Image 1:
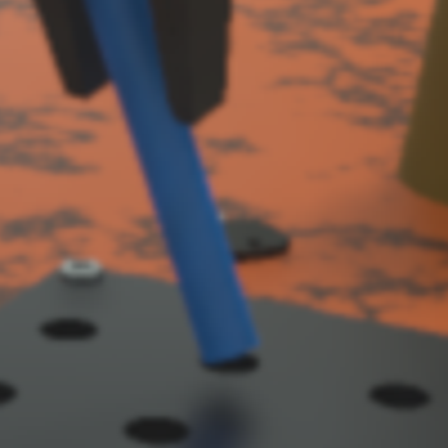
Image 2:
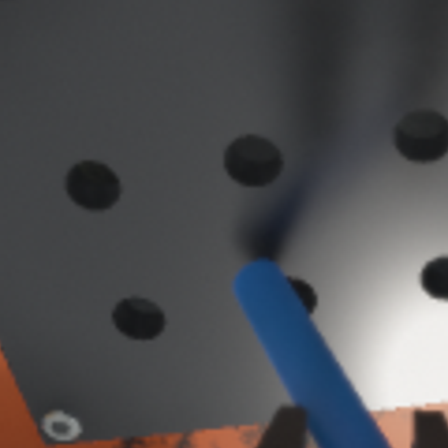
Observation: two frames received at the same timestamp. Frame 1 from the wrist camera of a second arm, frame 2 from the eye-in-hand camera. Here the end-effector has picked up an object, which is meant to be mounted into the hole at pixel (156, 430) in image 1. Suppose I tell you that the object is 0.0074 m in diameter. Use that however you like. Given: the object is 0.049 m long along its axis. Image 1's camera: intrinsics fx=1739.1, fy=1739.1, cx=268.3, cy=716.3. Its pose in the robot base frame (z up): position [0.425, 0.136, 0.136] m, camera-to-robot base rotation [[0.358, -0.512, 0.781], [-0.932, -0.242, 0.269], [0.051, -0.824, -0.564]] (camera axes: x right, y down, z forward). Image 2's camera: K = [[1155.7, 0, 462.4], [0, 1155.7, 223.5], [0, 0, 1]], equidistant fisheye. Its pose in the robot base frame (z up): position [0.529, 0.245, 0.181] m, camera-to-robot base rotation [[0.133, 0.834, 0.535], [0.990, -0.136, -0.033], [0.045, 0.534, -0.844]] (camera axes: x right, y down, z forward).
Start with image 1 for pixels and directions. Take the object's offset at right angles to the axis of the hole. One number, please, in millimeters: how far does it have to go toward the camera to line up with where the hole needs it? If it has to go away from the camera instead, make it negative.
+14.4 mm
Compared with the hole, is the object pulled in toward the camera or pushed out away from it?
Pushed out
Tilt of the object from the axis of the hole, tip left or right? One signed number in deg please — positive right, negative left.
20
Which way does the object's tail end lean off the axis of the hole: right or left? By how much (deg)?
left, 20°
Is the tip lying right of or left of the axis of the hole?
right
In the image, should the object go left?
Yes
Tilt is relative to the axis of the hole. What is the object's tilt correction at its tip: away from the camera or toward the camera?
The tip needs 13° away from the camera.
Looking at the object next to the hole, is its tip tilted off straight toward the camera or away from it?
Its tip is tilted off toward the camera.
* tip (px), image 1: (231, 352)
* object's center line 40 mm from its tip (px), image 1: (126, 25)
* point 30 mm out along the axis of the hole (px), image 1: (160, 180)
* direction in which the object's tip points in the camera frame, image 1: [0.30, 0.88, 0.36]
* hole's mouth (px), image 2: (253, 161)
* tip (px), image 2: (258, 282)
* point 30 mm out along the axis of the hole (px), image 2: (224, 291)
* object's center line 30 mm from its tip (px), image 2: (335, 414)
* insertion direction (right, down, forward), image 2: [-0.05, -0.53, 0.84]
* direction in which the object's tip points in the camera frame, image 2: [-0.44, -0.49, 0.75]
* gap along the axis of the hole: 4.3 mm
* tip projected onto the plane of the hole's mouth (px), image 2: (261, 265)
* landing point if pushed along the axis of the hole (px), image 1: (229, 384)
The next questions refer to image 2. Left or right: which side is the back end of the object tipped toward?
Right
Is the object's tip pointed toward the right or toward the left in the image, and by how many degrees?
Toward the left, 23°
